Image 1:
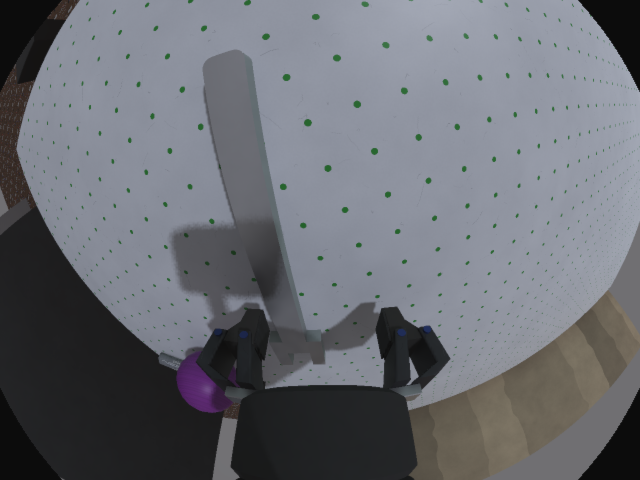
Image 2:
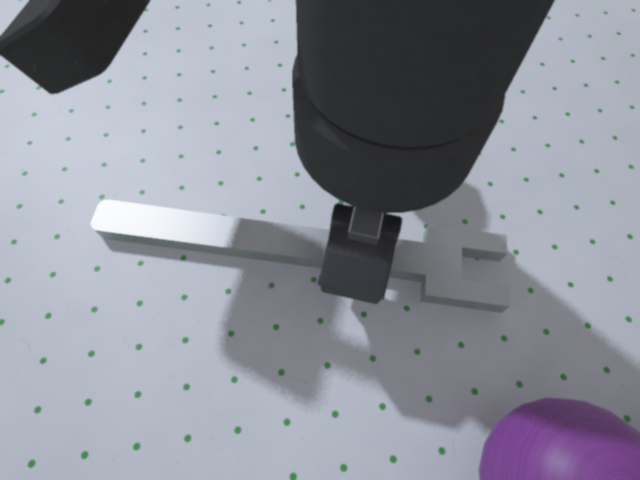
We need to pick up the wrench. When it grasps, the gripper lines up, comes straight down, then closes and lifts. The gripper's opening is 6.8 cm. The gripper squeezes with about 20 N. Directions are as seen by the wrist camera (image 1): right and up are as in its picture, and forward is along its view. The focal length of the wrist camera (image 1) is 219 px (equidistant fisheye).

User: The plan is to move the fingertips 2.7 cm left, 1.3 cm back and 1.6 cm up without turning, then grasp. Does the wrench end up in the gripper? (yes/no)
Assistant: no
